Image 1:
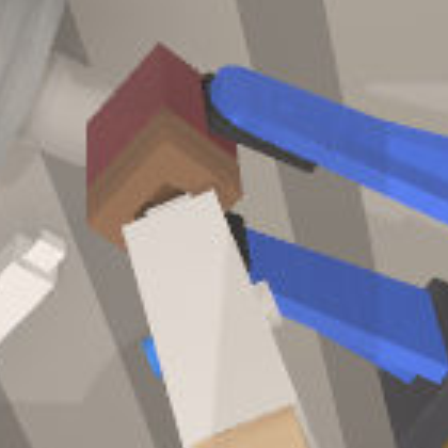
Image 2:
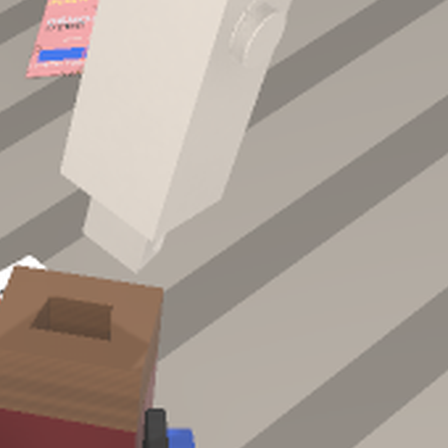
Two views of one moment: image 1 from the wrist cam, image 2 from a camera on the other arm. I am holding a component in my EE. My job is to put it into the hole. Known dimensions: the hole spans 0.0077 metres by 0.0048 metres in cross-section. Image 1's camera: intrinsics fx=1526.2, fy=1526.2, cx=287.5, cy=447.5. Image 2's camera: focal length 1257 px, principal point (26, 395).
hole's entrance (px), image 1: (164, 211)
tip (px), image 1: (173, 215)
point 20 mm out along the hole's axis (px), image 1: (170, 313)
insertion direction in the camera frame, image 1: [-0.09, -0.67, 0.74]
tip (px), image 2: (123, 245)
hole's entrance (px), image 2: (75, 316)
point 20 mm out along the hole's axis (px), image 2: (80, 136)
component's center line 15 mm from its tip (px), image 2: (163, 108)
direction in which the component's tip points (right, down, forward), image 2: [-0.16, 0.65, 0.74]
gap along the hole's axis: 7.6 mm
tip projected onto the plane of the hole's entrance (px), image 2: (119, 308)
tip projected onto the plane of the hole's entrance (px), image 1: (171, 179)
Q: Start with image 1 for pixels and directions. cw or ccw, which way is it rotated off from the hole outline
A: cw
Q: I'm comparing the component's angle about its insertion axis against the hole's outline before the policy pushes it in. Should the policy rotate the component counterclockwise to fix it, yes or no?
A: Yes.
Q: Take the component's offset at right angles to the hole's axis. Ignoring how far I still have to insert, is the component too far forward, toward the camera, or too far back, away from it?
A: It's too far forward.
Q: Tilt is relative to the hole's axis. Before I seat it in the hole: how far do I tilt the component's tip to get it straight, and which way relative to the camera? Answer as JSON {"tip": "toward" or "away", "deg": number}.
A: {"tip": "toward", "deg": 7}
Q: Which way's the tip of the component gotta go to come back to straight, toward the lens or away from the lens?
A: Toward
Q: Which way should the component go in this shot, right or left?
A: It should go left.
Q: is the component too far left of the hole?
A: no
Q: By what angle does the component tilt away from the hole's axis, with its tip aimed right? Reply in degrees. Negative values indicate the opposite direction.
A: -7
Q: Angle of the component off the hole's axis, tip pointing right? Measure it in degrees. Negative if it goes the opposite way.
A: -7
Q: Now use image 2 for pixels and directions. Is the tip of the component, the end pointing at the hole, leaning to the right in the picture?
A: No
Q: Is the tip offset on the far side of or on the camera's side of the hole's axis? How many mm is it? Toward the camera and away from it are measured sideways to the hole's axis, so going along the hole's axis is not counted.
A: 1.4 mm to the far side
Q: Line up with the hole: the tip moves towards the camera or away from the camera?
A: towards
